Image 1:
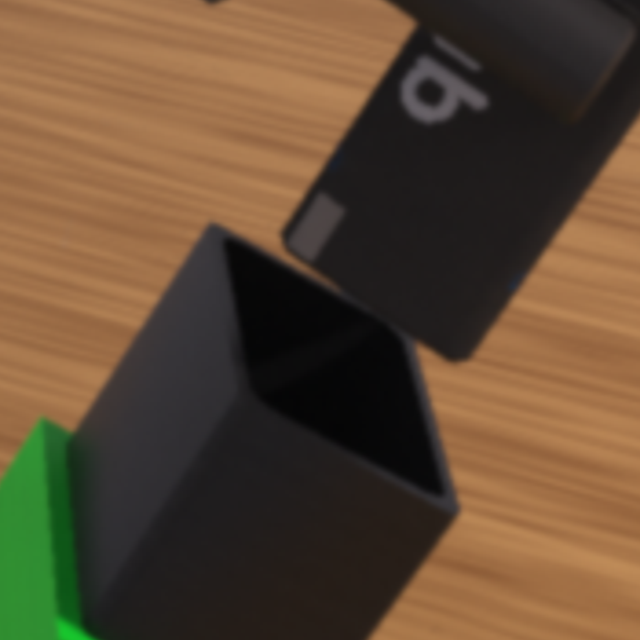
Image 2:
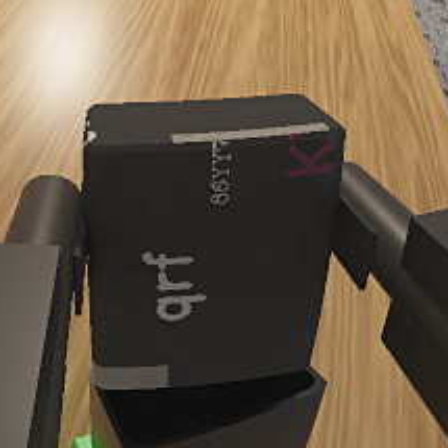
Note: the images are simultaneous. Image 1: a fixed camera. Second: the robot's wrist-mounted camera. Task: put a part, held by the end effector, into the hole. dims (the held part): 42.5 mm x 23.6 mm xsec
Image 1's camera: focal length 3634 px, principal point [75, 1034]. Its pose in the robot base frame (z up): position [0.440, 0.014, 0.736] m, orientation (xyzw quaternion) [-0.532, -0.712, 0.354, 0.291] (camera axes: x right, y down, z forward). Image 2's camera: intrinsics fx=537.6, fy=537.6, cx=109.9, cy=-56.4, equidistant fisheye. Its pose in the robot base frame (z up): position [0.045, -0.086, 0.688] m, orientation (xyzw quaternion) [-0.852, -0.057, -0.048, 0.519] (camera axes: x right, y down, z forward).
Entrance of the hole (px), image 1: [330, 362]
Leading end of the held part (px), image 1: [392, 261]
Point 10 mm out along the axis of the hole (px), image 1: [381, 288]
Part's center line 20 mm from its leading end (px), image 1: [497, 105]
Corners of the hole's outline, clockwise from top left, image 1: [219, 229], [401, 329], [449, 506], [251, 399]
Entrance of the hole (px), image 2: [207, 383]
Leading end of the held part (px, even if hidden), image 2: [198, 349]
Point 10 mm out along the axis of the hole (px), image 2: [211, 353]
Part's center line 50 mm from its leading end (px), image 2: [209, 135]
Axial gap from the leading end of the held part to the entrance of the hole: 12.1 mm
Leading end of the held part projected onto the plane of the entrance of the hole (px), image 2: [194, 385]
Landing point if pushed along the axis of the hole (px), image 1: [330, 352]

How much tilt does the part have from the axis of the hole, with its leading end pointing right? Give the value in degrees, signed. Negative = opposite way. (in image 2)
1

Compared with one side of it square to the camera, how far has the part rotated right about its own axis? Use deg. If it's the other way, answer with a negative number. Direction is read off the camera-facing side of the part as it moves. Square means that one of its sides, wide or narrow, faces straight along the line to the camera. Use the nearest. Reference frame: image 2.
11

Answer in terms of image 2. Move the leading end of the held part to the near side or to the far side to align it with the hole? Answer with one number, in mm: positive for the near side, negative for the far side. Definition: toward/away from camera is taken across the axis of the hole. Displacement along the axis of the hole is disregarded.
-1.2

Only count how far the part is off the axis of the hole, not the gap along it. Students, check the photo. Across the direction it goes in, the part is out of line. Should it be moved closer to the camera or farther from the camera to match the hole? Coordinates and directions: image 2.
Farther

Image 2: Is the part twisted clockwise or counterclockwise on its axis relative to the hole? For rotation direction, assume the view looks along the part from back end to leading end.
Clockwise

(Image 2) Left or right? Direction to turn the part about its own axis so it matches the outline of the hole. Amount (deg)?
Right, 17°
